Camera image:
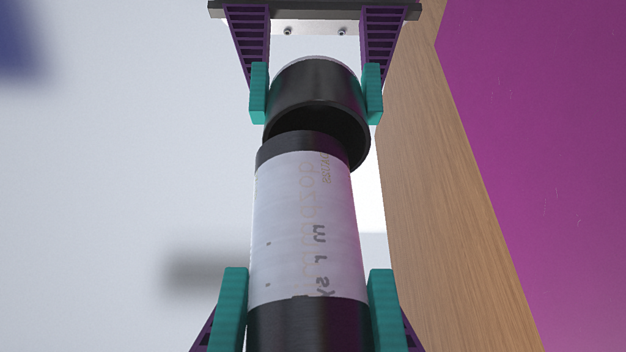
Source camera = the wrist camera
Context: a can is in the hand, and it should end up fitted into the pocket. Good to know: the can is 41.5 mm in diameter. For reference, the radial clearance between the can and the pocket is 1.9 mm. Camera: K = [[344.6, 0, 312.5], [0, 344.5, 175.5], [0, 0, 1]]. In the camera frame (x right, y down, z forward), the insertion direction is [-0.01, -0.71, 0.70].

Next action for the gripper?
Tilt the can's rear end 3° left and 10° toward the camera, pivoting on its leading end. Move the can 6.8 mm right and 2.8 mm toward the camera. Then push it straight in.
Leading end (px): (301, 158)
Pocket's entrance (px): (316, 146)
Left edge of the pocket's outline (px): (267, 146)
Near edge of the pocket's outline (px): (317, 104)
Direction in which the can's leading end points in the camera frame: [-0.05, -0.82, 0.57]
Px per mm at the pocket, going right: 2.2
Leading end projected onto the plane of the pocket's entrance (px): (301, 151)
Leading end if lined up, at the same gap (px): (316, 153)
